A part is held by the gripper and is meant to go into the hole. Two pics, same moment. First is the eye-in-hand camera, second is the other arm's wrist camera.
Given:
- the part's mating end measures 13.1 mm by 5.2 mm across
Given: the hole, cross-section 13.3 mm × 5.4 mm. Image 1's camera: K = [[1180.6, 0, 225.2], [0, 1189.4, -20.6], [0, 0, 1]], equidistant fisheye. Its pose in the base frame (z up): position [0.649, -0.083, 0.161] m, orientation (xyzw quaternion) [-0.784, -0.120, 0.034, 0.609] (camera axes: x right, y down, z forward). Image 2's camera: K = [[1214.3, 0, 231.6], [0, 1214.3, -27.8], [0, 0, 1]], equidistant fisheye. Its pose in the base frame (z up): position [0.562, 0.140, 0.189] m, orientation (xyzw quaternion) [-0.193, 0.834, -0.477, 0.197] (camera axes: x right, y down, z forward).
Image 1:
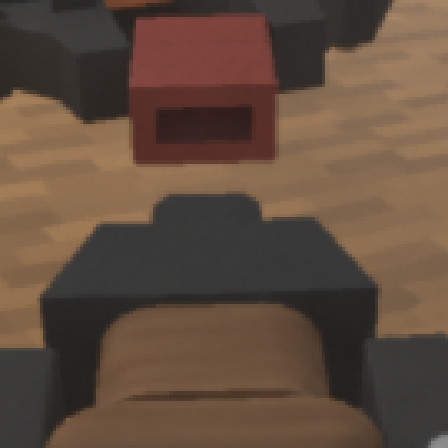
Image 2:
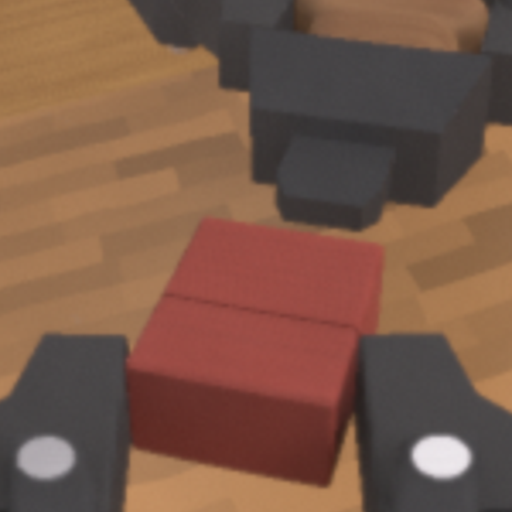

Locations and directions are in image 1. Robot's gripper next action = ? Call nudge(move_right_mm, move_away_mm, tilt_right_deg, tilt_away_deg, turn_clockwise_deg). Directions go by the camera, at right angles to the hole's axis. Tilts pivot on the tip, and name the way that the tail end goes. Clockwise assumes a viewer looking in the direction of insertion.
nudge(0.0, -3.0, 0, 0, 0)
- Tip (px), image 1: [206, 206]
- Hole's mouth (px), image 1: [204, 125]
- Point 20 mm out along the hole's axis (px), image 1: [206, 203]
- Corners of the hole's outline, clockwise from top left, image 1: [153, 108], [253, 105], [253, 141], [155, 144]
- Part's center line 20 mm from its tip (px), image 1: [209, 302]
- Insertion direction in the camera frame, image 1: [-0.03, -0.35, 0.93]
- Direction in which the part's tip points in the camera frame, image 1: [-0.03, -0.35, 0.94]
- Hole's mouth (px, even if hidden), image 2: [290, 274]
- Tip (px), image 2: [321, 214]
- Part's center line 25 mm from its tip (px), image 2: [361, 108]
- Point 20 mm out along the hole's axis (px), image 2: [330, 173]
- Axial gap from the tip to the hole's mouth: 15.8 mm
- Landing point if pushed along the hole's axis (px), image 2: [289, 296]
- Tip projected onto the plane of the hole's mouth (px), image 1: [204, 145]
